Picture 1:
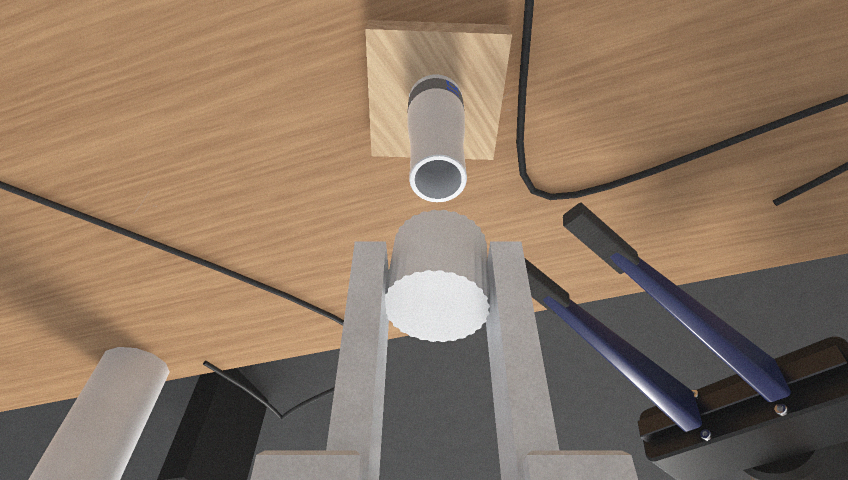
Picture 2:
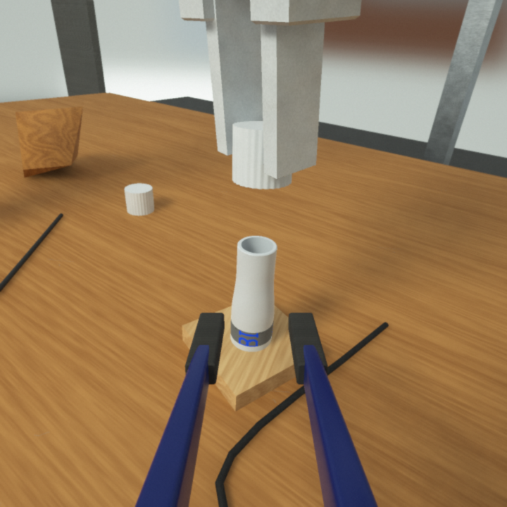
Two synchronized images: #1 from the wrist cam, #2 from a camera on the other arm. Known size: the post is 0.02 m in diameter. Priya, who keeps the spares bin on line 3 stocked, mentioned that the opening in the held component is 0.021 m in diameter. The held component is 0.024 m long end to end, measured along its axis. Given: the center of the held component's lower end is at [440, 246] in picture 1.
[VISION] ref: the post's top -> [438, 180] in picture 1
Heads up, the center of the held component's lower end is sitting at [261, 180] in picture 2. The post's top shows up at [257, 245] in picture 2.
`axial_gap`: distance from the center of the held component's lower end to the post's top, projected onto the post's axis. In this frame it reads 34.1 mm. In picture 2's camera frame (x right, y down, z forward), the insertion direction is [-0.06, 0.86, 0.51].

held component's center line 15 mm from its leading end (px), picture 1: [437, 283]
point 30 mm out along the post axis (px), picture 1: [440, 237]
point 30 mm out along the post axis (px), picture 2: [261, 188]
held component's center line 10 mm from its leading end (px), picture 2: [262, 158]
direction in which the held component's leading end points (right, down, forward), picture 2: [-0.04, 0.89, 0.45]
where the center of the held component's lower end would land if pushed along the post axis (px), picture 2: [257, 245]
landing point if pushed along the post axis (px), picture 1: [438, 180]
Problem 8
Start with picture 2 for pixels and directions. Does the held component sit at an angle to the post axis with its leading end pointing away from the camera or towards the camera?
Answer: towards
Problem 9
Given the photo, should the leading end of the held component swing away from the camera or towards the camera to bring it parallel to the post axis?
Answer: away
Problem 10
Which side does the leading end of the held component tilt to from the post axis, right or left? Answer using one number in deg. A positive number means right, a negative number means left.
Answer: +1.3
